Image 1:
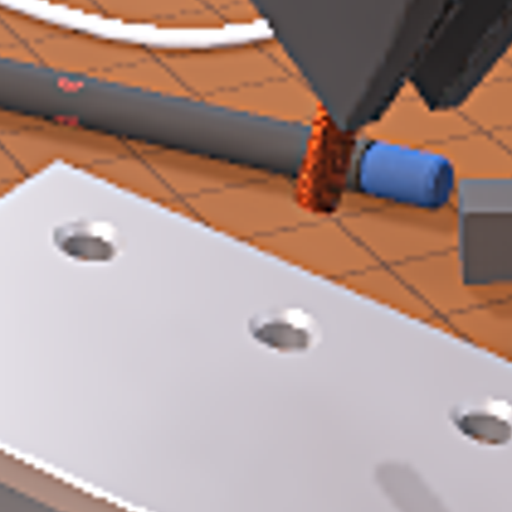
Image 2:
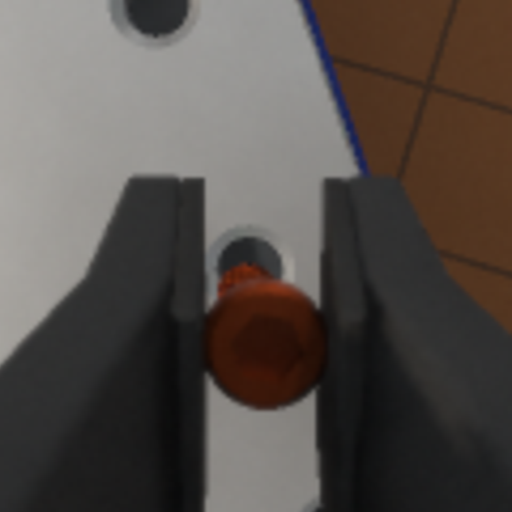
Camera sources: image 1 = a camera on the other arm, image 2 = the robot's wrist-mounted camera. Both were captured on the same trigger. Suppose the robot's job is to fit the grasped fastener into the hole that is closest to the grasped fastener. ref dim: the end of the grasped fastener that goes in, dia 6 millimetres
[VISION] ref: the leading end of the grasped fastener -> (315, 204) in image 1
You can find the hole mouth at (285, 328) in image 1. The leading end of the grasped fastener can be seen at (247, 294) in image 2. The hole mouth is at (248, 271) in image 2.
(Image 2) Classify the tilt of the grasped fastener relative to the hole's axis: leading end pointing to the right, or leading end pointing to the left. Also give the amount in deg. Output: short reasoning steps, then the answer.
Leading end at (247, 294)
30 mm back along its center line: (263, 337)
If it were straight, that would be at (221, 335)
The difference has a component of 42.0 px to the right
At about 13.26 px/mm, that's 42.0 / 13.26 = 3.2 mm
Its rear end leans asin(3.2 / 30) = 6° that way, so its leading end points to the left
Final answer: 6 degrees left
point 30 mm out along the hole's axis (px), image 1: (318, 135)
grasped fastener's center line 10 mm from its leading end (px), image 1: (333, 135)
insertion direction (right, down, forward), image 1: [-0.21, 0.75, 0.63]
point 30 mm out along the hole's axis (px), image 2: (226, 301)
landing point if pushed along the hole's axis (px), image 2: (259, 275)
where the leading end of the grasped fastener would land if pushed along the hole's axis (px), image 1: (294, 328)
